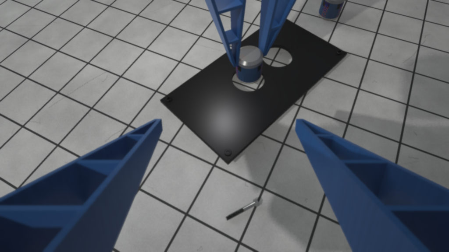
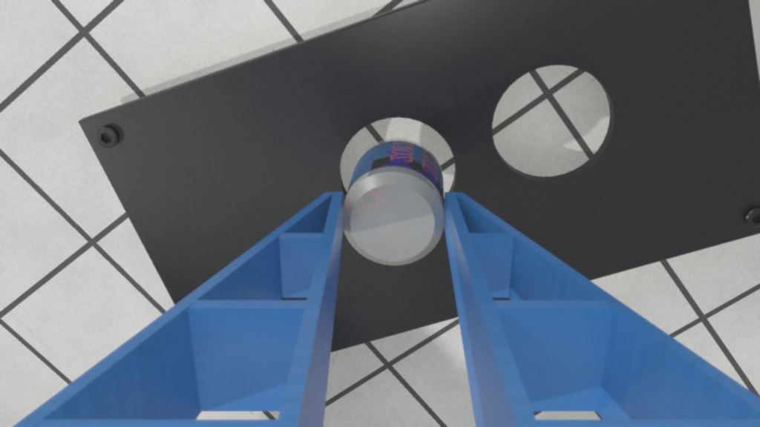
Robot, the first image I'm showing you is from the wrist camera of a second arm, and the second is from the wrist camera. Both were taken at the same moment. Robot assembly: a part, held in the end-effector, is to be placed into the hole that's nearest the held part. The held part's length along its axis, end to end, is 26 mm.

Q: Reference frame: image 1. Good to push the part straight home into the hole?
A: Yes. It's lined up and straight, so push it straight in.
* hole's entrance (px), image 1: (248, 78)
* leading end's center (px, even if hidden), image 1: (248, 75)
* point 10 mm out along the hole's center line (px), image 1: (248, 70)
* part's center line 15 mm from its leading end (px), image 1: (249, 63)
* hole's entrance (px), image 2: (397, 174)
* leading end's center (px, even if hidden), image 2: (398, 178)
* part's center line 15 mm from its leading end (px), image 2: (395, 203)
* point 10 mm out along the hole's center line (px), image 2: (397, 189)
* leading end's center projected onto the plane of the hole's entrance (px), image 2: (398, 173)
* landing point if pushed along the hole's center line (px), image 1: (248, 78)
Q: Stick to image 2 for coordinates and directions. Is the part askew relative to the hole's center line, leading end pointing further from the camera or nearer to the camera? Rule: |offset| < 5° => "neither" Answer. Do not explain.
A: neither
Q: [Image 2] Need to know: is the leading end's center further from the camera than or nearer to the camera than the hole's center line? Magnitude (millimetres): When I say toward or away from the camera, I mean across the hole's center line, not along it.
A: 0 mm
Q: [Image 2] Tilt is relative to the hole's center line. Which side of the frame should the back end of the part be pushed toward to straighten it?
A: Right
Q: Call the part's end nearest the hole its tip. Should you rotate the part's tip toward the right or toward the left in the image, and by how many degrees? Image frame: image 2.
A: Toward the left, 3°
